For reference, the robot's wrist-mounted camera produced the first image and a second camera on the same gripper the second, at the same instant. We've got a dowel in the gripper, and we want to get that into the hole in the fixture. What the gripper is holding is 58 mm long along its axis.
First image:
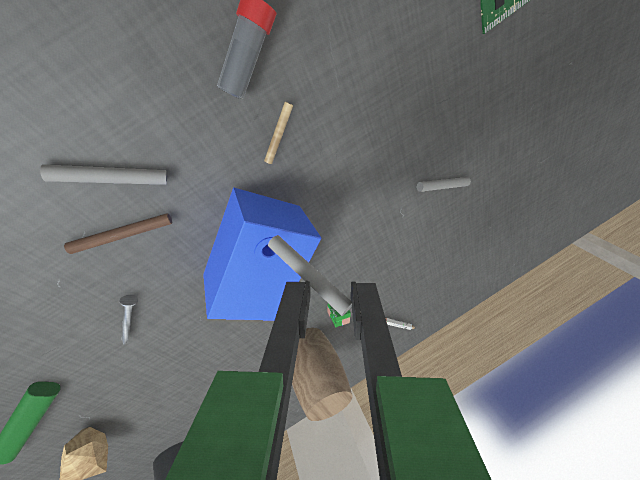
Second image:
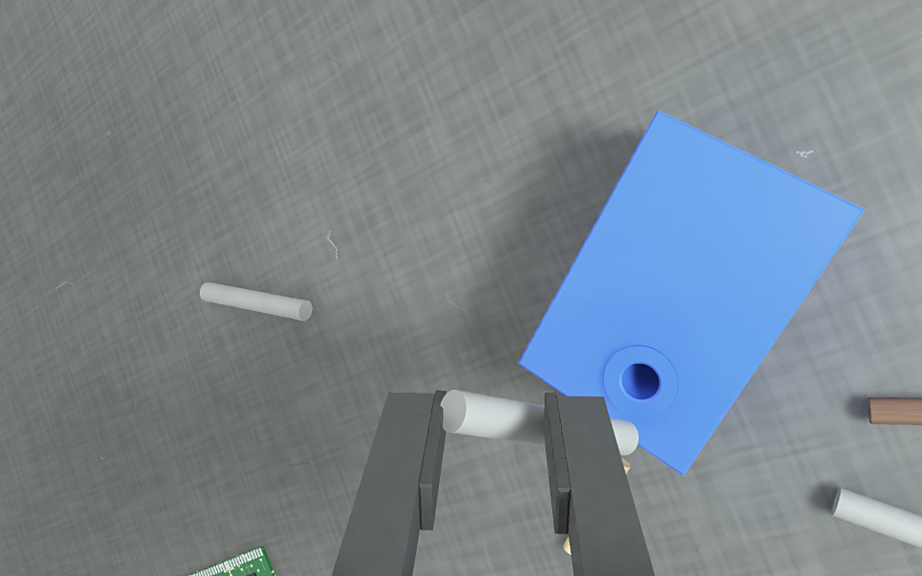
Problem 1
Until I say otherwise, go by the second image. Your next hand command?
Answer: Swing the dowel's tail end 25° right and 17° toward the bottom of the picture, pivoting on its tip. Move the dowel 2 mm right and 13 mm toward the top of the picture. Then guide it straight in.
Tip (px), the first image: (274, 241)
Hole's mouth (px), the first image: (270, 250)
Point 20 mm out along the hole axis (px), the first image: (278, 270)
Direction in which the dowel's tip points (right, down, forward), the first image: [-0.71, -0.60, 0.36]
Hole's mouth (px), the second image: (639, 382)
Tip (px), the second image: (624, 437)
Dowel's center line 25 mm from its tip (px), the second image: (559, 427)
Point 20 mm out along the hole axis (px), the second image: (621, 399)
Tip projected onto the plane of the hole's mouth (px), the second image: (631, 428)
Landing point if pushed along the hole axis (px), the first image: (270, 233)
